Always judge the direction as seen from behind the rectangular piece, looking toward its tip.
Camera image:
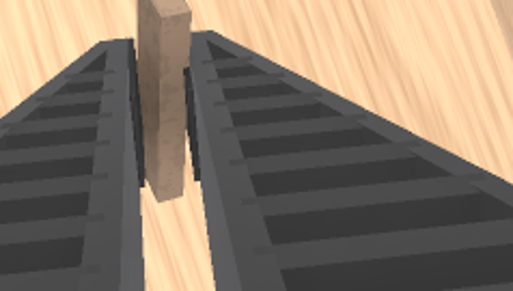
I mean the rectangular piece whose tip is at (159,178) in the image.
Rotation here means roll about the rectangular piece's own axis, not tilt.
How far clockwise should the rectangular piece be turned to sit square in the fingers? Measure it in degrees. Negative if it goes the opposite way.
+16.0
